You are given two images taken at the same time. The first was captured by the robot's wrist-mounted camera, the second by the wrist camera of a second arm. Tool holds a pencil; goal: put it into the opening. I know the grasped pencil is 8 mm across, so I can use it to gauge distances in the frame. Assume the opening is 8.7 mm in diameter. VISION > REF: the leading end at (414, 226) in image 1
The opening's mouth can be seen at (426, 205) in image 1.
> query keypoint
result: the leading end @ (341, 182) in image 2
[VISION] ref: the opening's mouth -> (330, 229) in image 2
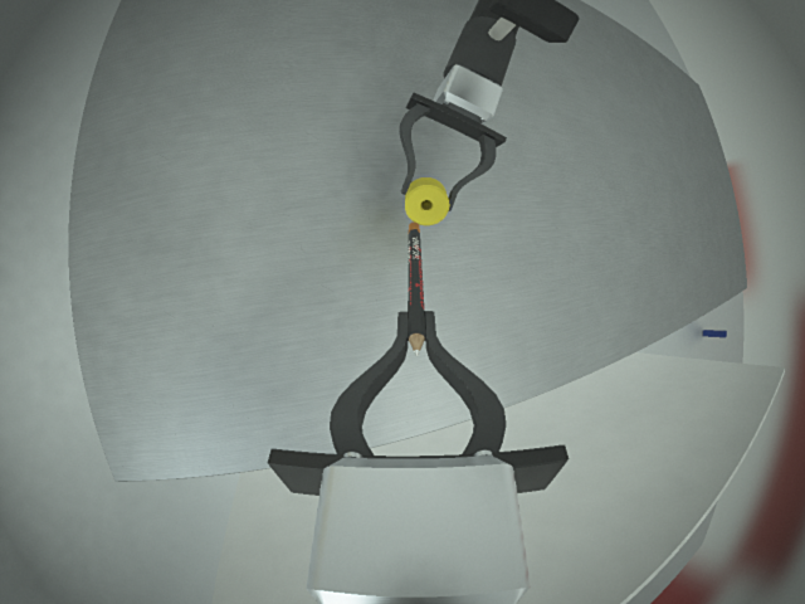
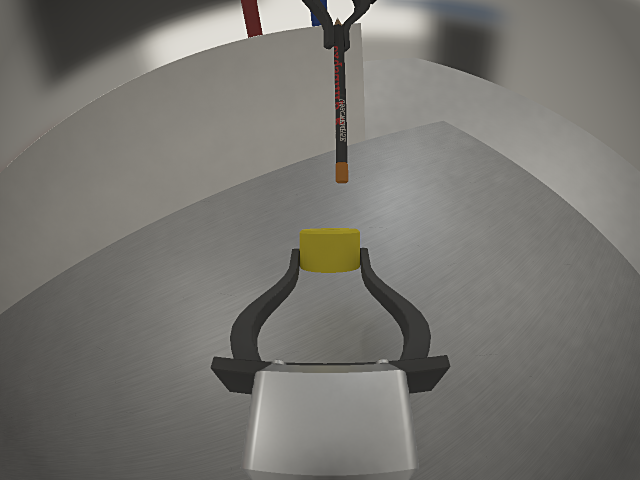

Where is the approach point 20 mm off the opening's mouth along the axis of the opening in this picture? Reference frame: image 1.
(427, 215)
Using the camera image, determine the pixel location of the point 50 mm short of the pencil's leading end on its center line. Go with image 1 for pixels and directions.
(414, 260)
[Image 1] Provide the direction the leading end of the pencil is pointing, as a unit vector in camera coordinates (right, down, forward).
[0.02, -0.60, 0.80]
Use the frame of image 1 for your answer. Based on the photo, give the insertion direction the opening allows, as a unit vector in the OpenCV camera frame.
[0.02, -0.62, 0.78]
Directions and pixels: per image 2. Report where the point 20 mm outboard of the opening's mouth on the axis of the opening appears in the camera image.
(330, 195)
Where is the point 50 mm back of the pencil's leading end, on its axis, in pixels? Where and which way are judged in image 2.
(340, 107)
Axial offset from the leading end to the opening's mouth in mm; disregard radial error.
28.1 mm
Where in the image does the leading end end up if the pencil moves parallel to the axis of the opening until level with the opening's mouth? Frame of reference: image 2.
(342, 228)
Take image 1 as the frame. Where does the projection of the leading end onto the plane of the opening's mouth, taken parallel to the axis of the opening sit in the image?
(413, 211)
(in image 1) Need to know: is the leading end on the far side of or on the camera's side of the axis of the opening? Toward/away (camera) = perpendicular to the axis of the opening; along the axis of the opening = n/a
Far side
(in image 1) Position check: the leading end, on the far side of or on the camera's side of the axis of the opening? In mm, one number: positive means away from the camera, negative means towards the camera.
+4.1
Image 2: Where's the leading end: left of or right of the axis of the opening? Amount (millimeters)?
Right, 7.0 mm
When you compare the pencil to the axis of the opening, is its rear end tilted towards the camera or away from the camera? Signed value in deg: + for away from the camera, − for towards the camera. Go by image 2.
-1.5
